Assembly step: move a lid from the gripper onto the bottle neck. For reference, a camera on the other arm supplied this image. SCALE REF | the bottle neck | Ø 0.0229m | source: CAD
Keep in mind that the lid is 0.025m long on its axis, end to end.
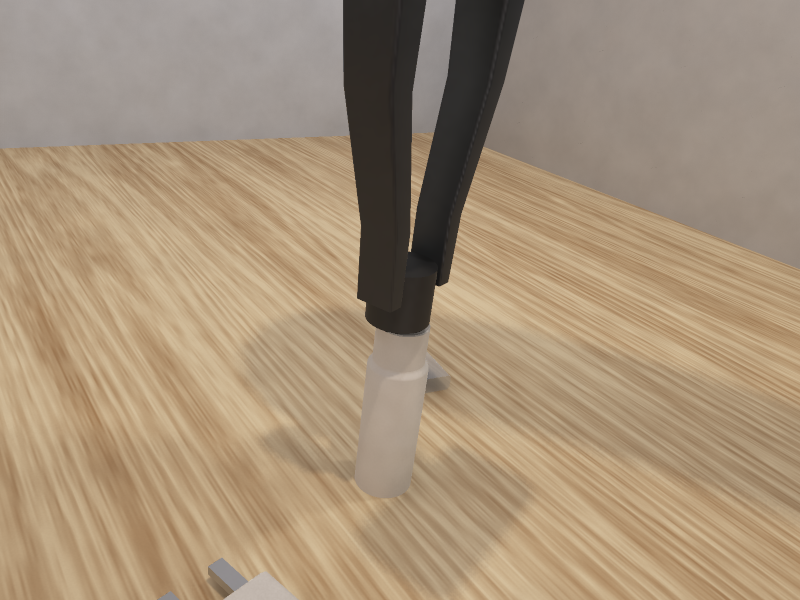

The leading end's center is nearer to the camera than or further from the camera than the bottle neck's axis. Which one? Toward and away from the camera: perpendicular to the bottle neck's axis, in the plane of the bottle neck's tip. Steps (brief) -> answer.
Leading end at (397, 318), bottle neck at (403, 322)
Gap along the axis ≈ 4.1 mm
Pushed straight on, it lands at (396, 327)
Its miss has a component of 5.3 px nearer to the camera
Scale that way ≈ 1.12 px/mm
Offset = 5.3 / 1.12 = 4.7 mm
So: nearer
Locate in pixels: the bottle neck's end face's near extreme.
(402, 335)
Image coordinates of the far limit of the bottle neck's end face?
(405, 311)
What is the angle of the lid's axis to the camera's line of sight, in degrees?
63°
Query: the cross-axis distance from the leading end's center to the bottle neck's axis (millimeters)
5.5 mm
